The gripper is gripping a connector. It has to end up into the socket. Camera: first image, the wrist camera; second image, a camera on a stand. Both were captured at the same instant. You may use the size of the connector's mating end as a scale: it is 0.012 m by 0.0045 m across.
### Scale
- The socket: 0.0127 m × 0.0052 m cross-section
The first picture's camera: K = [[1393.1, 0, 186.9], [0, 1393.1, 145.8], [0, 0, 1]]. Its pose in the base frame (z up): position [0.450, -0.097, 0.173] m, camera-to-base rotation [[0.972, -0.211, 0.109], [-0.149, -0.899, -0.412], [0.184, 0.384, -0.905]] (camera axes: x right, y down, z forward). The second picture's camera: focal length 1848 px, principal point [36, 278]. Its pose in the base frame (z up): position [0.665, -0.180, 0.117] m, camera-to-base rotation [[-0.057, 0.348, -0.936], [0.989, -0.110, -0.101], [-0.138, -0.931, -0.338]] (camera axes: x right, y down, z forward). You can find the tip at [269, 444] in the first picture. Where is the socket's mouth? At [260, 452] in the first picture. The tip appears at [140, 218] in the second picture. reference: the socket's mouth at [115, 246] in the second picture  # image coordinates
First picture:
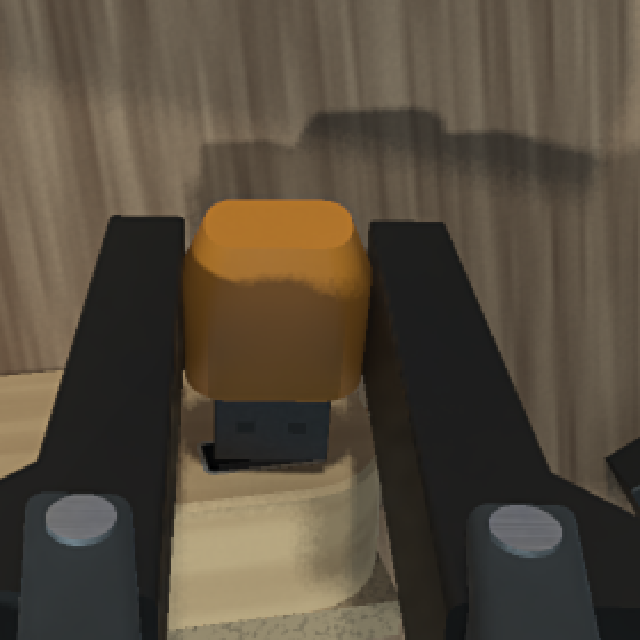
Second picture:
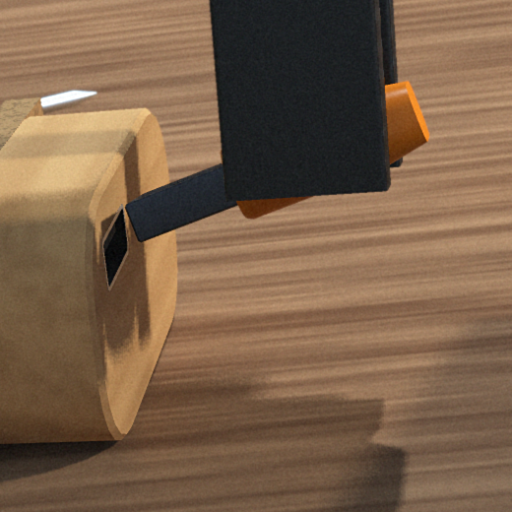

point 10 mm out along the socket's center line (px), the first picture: [263, 375]
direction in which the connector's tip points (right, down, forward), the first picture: [0.01, 0.76, 0.64]
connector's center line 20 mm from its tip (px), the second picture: [307, 153]
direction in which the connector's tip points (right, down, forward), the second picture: [-0.90, 0.35, 0.27]
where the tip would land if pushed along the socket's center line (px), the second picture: [111, 219]
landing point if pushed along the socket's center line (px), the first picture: [268, 470]
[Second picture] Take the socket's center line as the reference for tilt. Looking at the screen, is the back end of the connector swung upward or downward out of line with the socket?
upward
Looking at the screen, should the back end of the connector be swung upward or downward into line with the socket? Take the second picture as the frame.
downward
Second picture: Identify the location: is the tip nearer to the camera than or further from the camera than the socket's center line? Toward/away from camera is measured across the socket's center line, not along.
nearer
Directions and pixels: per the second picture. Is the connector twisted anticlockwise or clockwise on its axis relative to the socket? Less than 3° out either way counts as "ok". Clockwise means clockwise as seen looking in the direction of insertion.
clockwise
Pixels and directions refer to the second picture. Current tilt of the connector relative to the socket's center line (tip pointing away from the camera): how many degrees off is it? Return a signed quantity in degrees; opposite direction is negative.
1
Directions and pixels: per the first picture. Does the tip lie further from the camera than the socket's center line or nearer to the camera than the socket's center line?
nearer
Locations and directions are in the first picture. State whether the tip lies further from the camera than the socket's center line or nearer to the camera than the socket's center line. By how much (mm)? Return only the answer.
3.1 mm nearer
